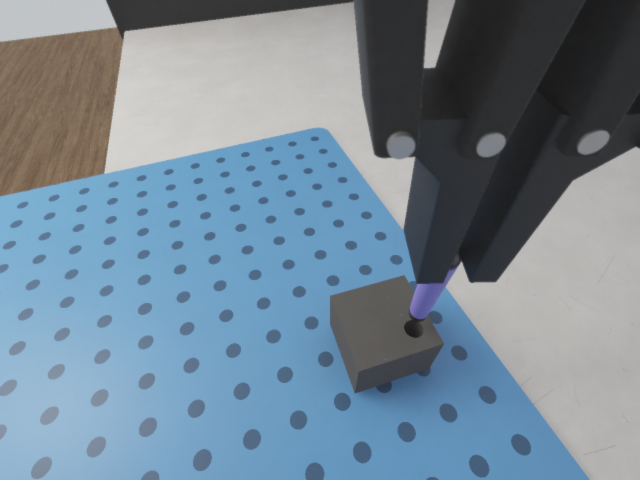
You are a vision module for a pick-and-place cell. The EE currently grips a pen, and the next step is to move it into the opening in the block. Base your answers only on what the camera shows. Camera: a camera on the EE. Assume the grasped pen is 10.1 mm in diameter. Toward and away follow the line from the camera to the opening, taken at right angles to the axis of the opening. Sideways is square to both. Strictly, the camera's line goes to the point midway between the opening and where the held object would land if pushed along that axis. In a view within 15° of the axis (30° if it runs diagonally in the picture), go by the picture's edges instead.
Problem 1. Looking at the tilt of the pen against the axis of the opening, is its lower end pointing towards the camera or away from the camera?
away
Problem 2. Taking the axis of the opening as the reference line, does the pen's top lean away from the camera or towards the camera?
towards
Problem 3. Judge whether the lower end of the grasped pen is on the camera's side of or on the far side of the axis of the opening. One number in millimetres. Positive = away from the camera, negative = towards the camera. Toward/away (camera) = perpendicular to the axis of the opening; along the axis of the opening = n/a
5
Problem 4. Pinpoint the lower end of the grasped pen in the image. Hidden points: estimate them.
(417,313)
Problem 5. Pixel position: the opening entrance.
(413,328)
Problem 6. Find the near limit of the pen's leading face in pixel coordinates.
(414,320)
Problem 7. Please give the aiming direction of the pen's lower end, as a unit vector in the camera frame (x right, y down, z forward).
[0.18, 0.39, 0.90]
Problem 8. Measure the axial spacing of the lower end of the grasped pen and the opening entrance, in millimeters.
9 mm
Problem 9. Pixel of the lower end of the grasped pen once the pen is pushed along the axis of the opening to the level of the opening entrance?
(414,321)
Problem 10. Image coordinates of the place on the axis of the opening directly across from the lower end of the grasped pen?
(416,321)
